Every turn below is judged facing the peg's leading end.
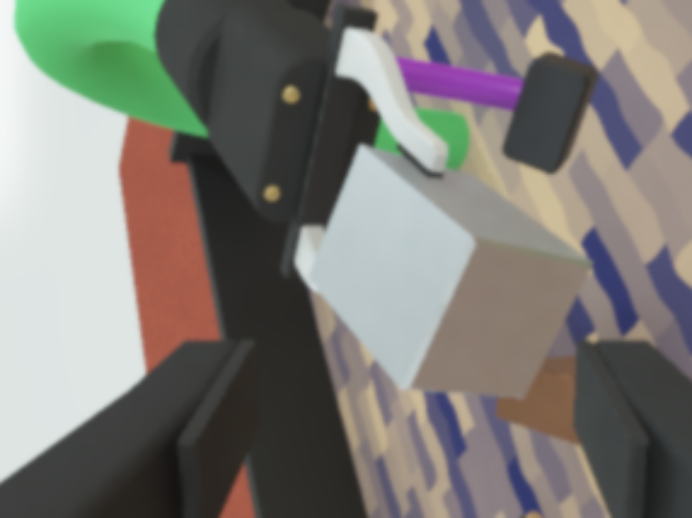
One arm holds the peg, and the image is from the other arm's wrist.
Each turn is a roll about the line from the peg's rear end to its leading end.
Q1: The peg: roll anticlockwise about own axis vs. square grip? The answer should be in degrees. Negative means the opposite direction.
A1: -11
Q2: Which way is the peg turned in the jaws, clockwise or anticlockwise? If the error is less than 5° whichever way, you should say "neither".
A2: clockwise
